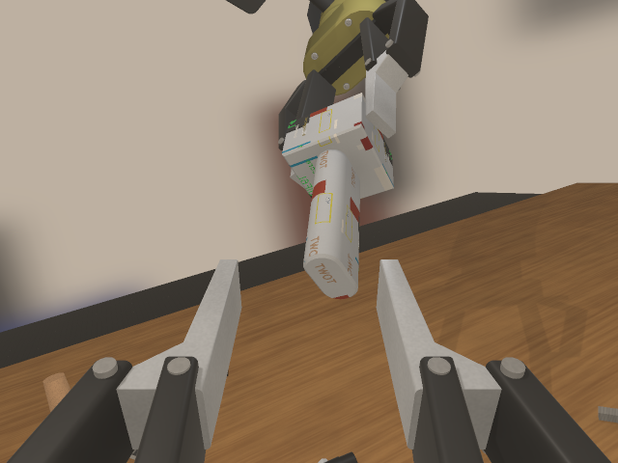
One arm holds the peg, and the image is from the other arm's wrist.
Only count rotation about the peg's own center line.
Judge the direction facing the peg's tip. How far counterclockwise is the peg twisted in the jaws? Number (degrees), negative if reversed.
-19
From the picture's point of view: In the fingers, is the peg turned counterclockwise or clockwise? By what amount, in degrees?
clockwise, 19°
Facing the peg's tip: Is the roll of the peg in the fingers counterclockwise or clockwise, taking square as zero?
clockwise
